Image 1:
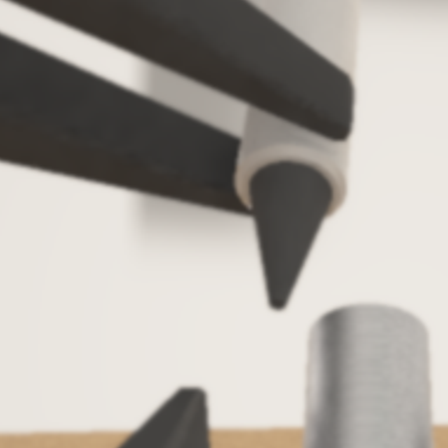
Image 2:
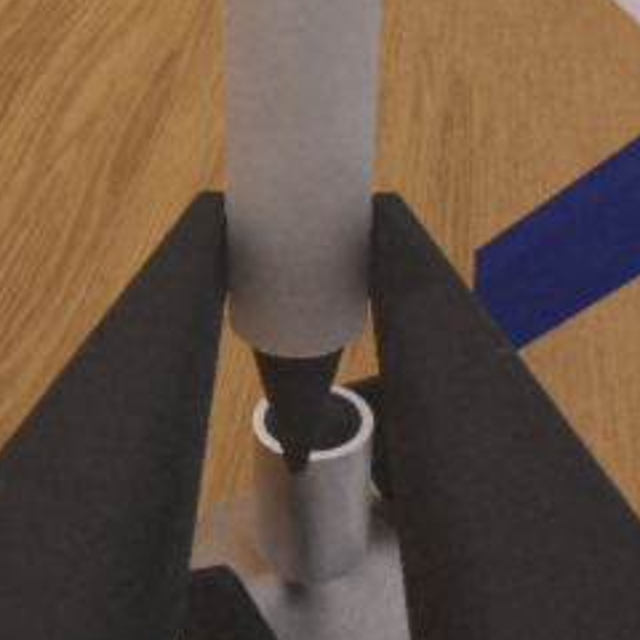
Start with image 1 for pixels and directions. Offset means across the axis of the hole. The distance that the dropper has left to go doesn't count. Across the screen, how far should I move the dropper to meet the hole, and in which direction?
12 mm to the right
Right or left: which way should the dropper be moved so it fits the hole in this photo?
right
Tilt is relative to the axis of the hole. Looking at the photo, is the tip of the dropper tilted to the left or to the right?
To the left.
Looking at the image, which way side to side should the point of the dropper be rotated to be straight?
Right
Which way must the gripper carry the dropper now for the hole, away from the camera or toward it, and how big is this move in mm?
Away from the camera, 3 mm.
